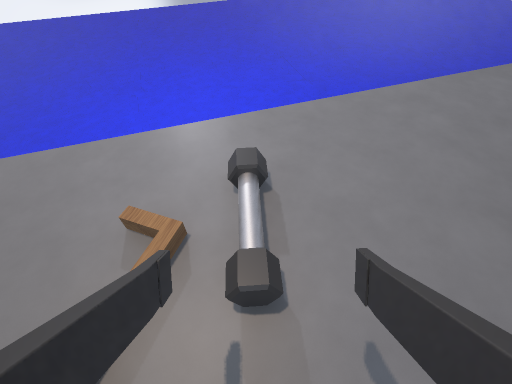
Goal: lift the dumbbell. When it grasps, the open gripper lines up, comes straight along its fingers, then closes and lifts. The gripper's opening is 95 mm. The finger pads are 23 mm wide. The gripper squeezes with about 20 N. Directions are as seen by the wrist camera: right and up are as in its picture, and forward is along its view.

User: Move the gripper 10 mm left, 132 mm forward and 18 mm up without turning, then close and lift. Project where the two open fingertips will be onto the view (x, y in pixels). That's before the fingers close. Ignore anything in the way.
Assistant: [203, 214] and [295, 213]

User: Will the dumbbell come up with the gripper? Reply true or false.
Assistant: true

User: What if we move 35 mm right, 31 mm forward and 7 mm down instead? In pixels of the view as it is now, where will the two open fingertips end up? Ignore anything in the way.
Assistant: [242, 266] and [392, 265]

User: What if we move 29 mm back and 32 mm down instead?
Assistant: [147, 371] and [384, 371]
